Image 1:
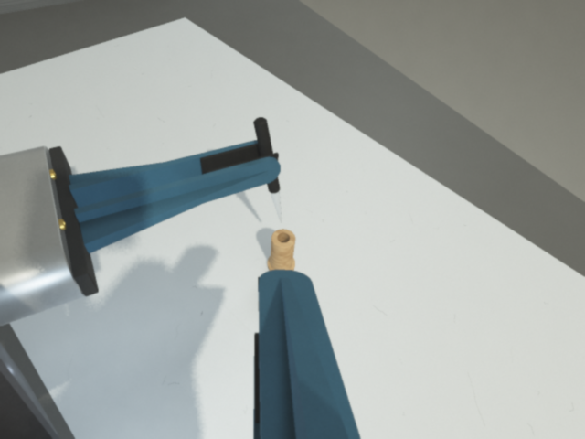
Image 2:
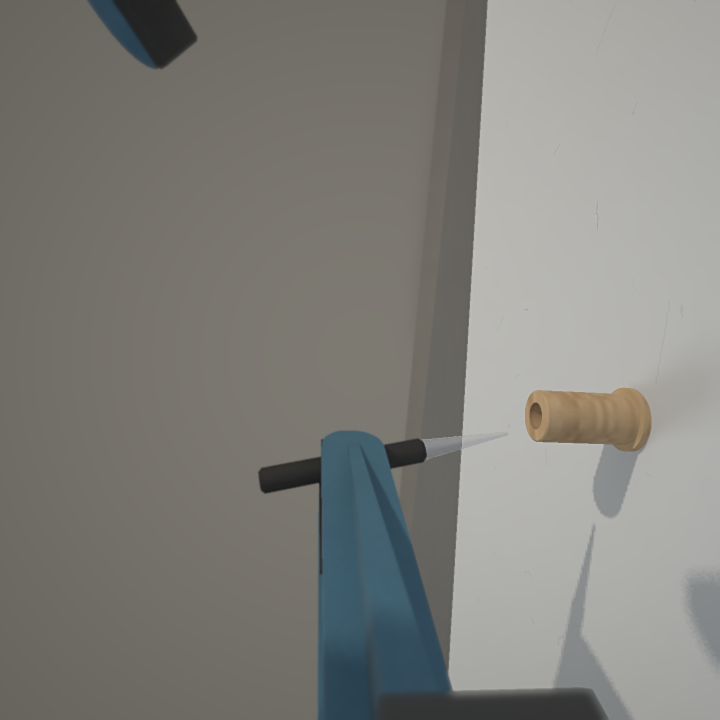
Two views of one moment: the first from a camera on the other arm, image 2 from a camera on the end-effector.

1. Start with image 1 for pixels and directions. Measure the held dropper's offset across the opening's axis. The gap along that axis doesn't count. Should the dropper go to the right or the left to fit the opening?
It should go to the right.

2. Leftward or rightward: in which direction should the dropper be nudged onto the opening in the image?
Rightward

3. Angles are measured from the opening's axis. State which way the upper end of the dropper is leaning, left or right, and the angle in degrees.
Left, 11 degrees

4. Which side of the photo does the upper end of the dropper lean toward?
The left.

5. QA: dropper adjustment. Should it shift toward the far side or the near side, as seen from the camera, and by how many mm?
Near side, 6.8 mm

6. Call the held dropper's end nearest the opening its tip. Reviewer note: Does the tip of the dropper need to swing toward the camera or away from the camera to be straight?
The tip needs to swing 4° away from the camera.

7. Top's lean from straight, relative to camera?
4° away from the camera.
